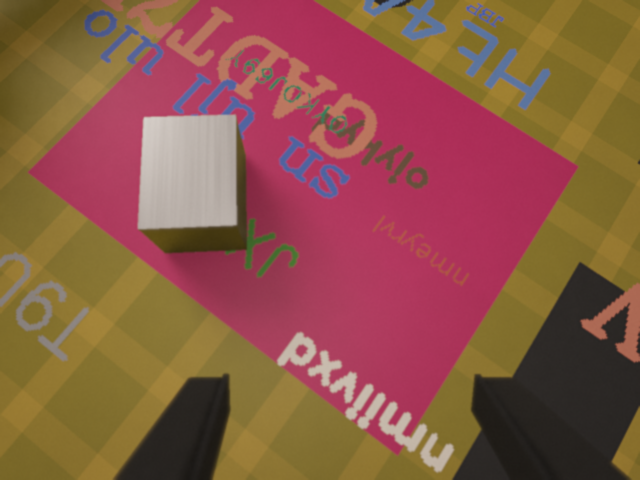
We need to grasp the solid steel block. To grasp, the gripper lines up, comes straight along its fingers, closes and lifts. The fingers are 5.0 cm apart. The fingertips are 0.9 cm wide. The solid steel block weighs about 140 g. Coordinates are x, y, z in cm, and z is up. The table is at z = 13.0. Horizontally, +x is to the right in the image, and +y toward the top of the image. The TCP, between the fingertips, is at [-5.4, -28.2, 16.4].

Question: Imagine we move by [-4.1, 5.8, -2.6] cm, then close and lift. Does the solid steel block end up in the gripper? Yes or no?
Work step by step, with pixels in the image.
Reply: Open fingertips: [109, 178] and [283, 180]
Their height above the table: 0.8 cm
Way in: clear.
The fingers overlap it by 2.1 cm from their tips.
Width at the pads: 2.4 cm
Once gripped, the pads press on it head-on.
Weight: about 140 g
Center of mass: [198, 187]
The pads can hold that.
Answer: Yes

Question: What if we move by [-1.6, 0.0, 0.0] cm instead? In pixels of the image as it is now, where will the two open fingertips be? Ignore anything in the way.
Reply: [150, 393] and [395, 392]

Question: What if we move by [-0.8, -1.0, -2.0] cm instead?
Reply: [207, 435] and [416, 434]

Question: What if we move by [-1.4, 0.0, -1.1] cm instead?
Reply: [175, 391] and [396, 390]

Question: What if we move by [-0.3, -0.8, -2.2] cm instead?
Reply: [227, 424] and [431, 423]
